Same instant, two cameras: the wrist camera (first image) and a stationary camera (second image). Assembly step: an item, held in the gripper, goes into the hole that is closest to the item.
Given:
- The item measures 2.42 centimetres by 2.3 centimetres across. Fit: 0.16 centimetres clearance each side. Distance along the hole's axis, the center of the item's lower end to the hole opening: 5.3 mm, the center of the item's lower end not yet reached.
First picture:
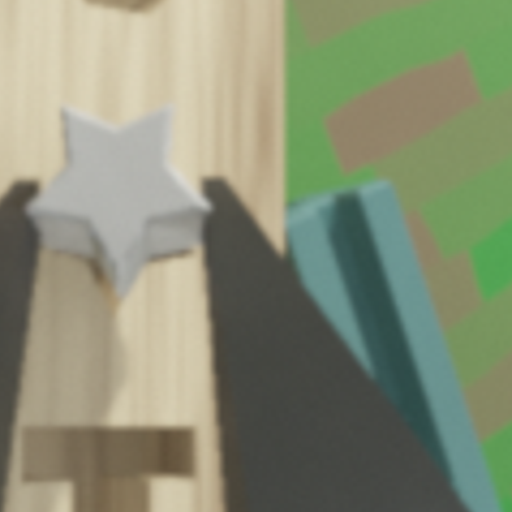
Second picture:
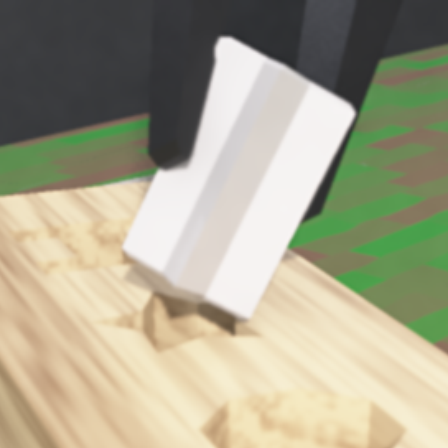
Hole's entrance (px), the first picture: (115, 218)
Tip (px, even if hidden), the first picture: (123, 222)
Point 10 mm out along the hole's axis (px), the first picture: (145, 211)
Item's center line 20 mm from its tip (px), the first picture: (120, 201)
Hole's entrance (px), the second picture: (184, 319)
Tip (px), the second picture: (188, 285)
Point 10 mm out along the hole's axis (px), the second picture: (182, 261)
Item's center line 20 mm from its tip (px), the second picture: (242, 175)
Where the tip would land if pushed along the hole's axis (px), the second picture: (189, 316)
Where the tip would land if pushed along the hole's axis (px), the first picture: (107, 225)
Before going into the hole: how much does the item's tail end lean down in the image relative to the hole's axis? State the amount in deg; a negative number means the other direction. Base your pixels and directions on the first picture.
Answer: -9
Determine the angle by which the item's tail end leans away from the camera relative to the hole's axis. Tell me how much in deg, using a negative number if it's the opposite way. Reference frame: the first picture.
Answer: -28
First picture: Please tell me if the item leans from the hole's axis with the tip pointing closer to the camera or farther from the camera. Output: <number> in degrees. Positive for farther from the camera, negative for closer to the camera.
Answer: 28
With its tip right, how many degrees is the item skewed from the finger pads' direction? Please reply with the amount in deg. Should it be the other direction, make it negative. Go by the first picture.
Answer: 0
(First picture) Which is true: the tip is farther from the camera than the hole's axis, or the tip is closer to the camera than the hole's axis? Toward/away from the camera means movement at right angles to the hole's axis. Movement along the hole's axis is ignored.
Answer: Closer
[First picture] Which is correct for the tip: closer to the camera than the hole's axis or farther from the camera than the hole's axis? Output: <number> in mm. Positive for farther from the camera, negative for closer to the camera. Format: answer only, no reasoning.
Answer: -2
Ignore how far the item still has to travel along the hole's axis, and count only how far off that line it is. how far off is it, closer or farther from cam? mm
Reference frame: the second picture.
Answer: farther, 2 mm
